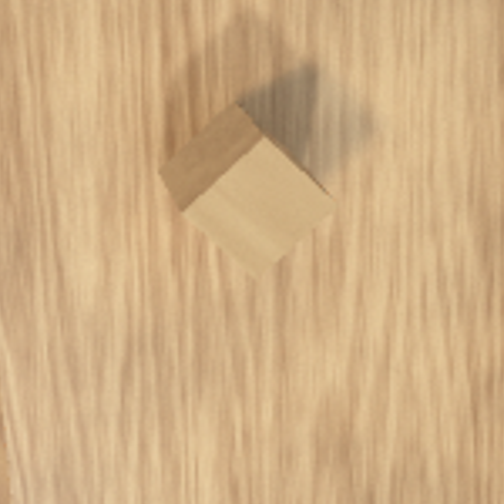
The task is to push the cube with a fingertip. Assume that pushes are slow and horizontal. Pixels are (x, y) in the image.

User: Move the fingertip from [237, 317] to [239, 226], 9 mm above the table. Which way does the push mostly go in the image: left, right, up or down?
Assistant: up

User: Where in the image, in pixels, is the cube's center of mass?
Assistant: [244, 188]

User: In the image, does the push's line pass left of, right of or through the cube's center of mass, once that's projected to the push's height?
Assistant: Through it

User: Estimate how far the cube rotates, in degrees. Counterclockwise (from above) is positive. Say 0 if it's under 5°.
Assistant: 0
